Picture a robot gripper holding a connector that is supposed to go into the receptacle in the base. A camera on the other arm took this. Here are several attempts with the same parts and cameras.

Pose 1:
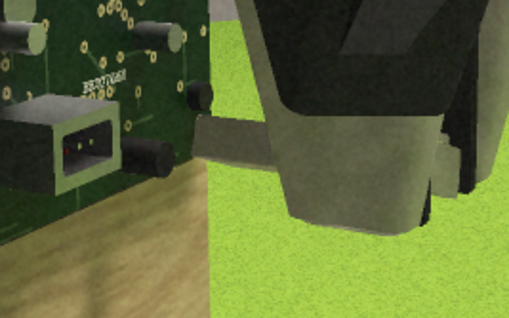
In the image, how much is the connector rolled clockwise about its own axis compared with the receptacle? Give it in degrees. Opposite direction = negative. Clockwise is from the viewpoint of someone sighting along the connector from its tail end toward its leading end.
20
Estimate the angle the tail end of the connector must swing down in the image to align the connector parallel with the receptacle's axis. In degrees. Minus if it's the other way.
0
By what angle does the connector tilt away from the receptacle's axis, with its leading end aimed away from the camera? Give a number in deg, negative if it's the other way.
0

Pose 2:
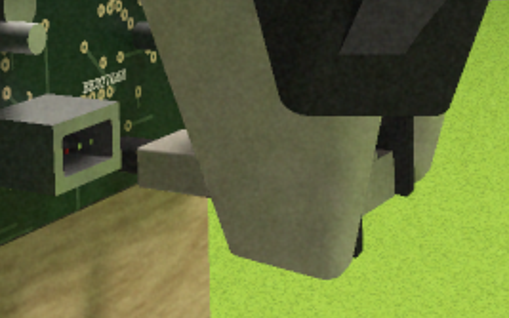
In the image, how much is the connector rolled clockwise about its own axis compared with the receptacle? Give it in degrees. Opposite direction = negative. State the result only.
0
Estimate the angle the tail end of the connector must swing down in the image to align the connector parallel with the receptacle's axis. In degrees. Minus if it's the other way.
0
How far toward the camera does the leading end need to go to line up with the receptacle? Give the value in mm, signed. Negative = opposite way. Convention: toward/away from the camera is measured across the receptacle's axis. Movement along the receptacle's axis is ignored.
-0.1
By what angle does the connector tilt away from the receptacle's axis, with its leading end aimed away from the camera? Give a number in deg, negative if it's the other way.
0
